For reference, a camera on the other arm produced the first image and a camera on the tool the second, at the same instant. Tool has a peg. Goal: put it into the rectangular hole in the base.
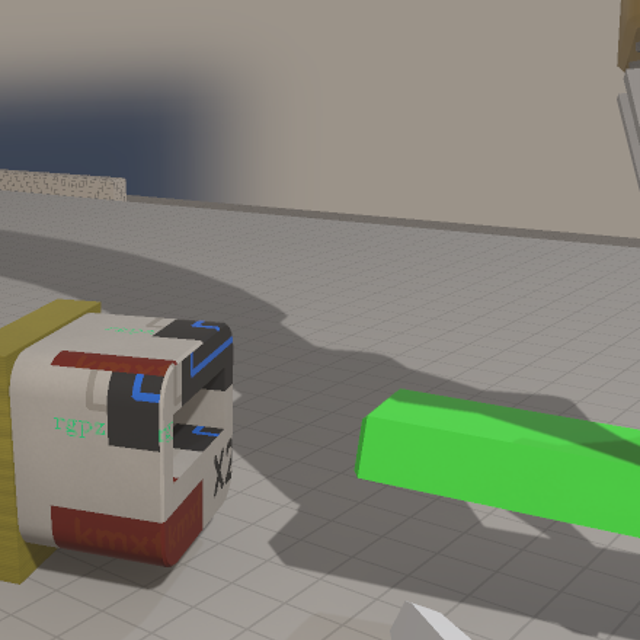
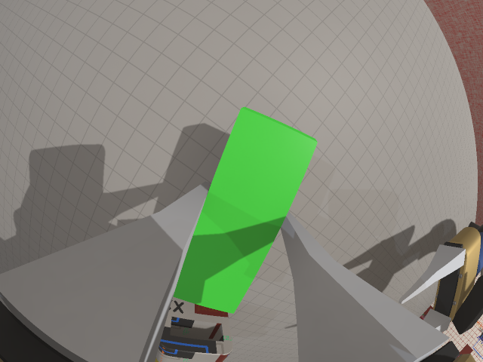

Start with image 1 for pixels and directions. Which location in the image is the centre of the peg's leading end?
[374, 429]
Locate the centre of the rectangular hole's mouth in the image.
[200, 422]
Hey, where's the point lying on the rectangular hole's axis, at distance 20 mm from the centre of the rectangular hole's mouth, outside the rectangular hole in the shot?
[281, 431]
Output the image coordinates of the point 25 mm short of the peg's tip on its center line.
[490, 451]
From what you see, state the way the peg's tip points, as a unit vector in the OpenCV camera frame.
[-0.87, -0.19, 0.45]
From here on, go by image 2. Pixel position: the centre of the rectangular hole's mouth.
[197, 329]
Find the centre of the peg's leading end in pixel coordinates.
[204, 299]
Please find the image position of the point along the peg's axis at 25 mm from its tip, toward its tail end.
[217, 269]
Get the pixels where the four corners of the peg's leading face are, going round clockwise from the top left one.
[178, 284], [230, 299], [230, 313], [174, 297]
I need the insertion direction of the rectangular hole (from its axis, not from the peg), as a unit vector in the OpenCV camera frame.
[-0.33, 0.91, 0.23]
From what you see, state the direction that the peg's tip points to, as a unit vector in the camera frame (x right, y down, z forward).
[-0.37, 0.92, 0.15]
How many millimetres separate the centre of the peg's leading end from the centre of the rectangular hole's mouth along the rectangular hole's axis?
40.4 mm
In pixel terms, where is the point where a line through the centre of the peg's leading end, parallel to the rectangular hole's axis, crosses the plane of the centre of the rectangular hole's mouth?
[191, 330]
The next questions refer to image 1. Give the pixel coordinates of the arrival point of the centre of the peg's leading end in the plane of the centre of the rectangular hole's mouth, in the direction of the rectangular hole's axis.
[206, 411]
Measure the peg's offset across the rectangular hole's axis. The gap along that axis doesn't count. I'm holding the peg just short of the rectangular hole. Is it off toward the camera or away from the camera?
It's off away from the camera.
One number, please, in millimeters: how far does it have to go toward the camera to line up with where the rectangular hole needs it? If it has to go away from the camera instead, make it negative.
+3.4 mm
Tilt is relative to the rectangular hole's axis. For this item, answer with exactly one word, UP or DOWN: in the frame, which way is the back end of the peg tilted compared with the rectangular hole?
DOWN
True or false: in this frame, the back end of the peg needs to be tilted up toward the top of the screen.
True
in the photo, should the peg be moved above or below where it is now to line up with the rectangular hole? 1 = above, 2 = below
2
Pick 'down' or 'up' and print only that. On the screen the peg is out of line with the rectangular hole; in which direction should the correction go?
down
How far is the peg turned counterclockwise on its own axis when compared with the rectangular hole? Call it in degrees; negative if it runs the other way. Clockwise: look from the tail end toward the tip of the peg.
-8
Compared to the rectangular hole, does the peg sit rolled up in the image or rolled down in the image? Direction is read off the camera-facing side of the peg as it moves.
Up
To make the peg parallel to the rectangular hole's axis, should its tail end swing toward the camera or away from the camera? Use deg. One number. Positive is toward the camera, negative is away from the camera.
-1
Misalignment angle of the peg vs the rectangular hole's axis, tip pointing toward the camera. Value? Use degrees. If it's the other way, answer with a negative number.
-1
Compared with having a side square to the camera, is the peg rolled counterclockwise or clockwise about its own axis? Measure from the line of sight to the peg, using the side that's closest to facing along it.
Counterclockwise
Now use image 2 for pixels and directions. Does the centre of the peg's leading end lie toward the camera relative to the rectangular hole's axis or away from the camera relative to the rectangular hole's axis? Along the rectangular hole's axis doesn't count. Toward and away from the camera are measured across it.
Toward
